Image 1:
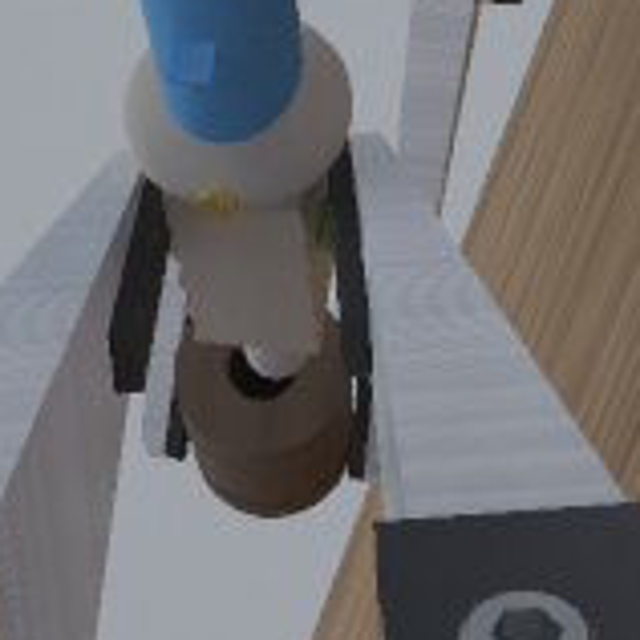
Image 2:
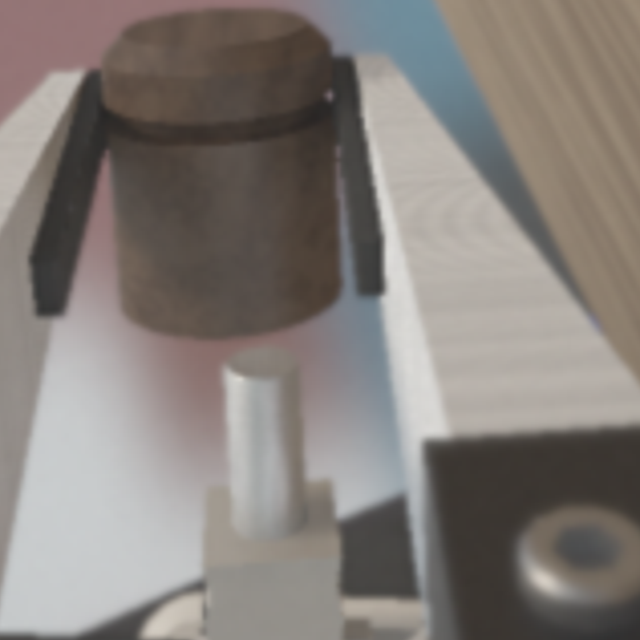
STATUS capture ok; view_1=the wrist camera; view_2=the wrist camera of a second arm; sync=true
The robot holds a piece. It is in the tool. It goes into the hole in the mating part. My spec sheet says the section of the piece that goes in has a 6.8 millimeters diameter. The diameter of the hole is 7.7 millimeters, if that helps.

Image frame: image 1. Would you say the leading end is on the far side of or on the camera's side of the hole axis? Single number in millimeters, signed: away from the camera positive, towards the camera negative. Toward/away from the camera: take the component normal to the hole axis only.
-2

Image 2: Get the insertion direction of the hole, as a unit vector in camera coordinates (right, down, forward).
[-0.05, -0.99, -0.15]

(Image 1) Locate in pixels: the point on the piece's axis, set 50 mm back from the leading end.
(235, 89)

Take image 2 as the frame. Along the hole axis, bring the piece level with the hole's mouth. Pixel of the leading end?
(257, 285)

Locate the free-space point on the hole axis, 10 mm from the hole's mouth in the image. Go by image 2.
(238, 397)

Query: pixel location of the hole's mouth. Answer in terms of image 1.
(262, 365)

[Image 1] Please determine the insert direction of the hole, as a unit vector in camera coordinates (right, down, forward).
[0.02, 0.60, 0.80]

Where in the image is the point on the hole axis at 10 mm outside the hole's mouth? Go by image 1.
(256, 327)

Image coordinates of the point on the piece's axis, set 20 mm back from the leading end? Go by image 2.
(272, 567)

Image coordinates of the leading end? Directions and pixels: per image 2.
(262, 362)

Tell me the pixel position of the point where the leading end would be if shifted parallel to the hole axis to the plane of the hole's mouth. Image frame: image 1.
(281, 375)

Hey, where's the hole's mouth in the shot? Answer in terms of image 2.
(231, 291)

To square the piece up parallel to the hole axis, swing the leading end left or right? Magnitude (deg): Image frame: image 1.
left, 1°

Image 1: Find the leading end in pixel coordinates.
(277, 348)
